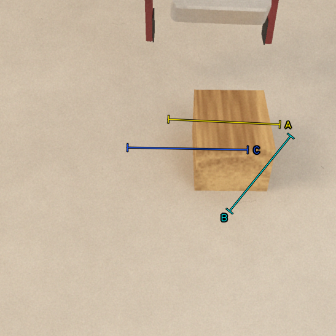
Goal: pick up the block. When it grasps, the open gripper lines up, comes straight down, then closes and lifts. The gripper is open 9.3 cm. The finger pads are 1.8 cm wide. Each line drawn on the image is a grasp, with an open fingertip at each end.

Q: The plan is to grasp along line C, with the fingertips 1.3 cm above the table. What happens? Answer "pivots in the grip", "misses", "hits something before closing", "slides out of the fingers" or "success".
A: hits something before closing
